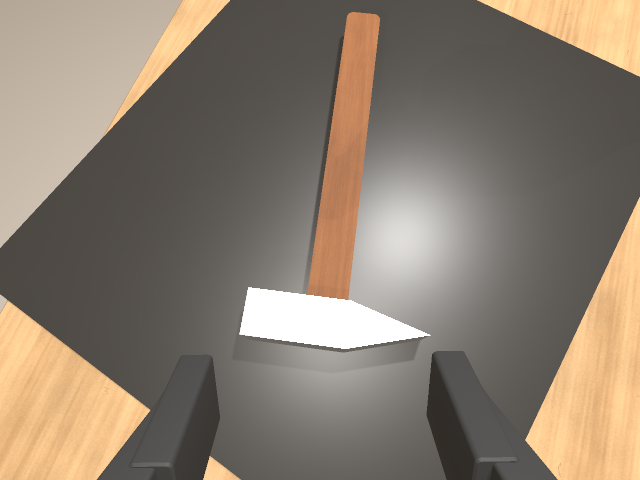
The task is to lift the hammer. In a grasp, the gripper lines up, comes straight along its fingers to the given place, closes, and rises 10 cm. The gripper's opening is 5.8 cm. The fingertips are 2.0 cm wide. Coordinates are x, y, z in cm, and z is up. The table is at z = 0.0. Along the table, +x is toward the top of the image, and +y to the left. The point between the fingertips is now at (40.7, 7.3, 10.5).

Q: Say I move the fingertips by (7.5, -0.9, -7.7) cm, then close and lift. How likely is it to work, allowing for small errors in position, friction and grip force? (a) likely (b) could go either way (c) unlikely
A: c

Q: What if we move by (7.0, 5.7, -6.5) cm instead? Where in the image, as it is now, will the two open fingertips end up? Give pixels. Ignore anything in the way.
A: (137, 228) and (262, 226)

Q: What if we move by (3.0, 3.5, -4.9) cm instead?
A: (164, 308) and (308, 306)
